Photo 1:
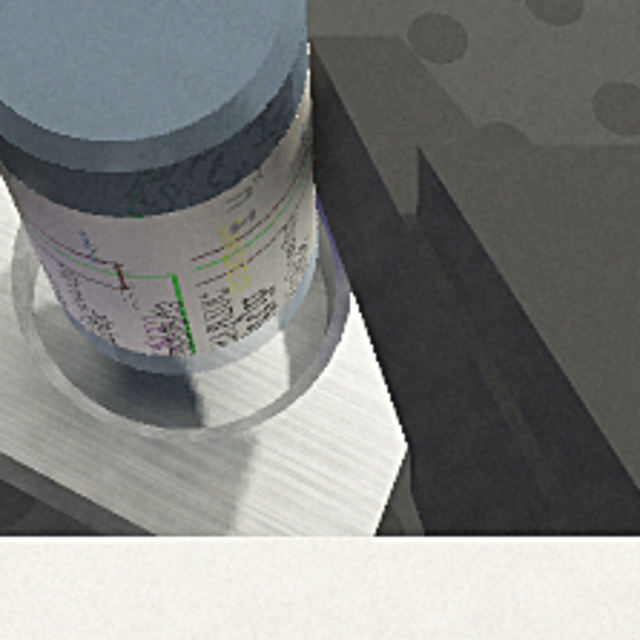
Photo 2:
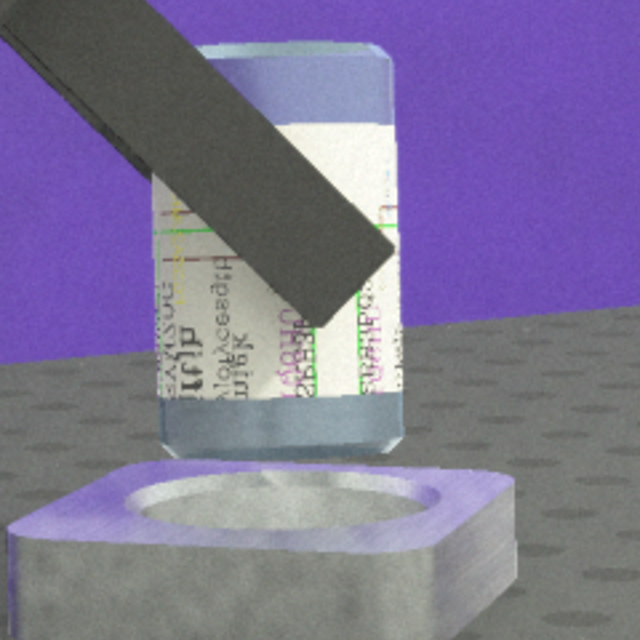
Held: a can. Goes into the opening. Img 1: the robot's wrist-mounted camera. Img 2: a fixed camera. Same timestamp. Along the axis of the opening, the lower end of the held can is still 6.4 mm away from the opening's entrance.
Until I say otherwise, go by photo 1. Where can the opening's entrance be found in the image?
x=181, y=265
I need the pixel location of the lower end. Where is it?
x=182, y=245
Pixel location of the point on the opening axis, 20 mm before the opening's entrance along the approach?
x=184, y=198
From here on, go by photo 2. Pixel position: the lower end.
x=282, y=453
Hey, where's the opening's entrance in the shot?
x=283, y=498
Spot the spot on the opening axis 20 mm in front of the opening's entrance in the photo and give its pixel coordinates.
x=280, y=357
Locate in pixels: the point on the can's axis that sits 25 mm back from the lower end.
x=277, y=275
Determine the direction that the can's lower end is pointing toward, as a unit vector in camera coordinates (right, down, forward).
[0.03, 1.00, -0.02]
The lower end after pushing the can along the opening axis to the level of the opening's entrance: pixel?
x=282, y=498
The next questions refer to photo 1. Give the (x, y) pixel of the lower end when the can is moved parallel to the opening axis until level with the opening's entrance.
x=181, y=265
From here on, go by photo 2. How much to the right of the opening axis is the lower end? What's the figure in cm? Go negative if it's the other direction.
0.00
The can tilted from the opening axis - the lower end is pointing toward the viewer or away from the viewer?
Toward
